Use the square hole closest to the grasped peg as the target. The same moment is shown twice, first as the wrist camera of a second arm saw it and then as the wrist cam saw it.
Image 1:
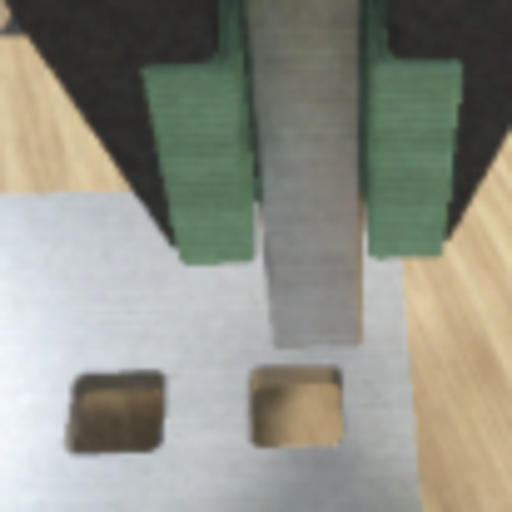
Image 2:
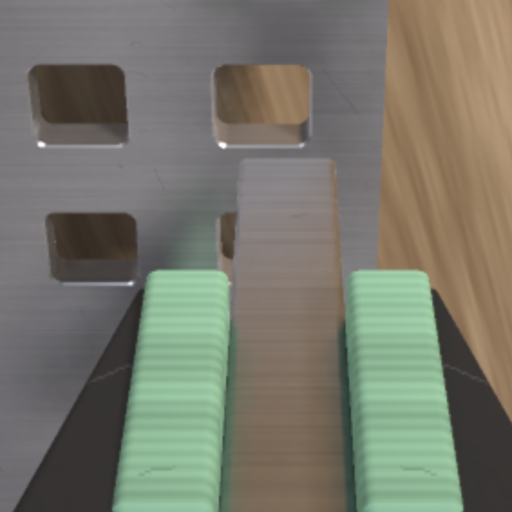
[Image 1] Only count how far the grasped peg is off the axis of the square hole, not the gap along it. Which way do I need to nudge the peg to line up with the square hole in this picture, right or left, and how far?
Left, 2.9 mm
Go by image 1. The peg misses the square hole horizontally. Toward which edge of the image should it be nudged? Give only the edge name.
left
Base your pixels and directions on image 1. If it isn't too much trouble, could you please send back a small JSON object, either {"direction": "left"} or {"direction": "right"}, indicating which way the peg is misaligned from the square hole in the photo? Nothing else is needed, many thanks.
{"direction": "right"}
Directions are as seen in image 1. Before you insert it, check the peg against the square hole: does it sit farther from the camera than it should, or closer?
Farther
